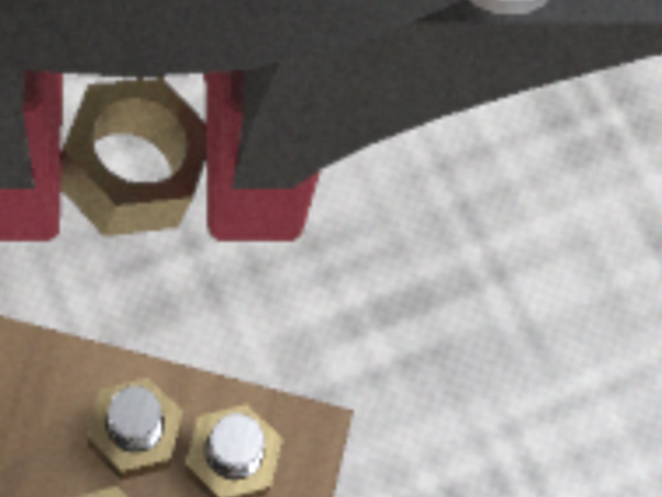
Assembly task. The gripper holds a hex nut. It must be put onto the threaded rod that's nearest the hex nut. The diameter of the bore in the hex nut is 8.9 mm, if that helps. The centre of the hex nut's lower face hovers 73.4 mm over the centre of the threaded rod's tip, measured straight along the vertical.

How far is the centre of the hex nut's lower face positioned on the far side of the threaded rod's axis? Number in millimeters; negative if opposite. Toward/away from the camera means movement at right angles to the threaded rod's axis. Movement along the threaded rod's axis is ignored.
4
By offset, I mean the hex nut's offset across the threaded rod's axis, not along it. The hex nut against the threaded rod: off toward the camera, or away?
away
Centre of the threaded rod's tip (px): (134, 411)
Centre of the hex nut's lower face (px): (126, 174)
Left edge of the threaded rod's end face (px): (108, 411)
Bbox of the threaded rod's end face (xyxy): [108, 385, 161, 437]
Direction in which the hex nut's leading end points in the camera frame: [-0.20, 0.41, 0.89]
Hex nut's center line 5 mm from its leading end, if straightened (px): (126, 151)
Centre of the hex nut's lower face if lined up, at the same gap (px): (134, 208)
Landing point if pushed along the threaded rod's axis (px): (129, 387)
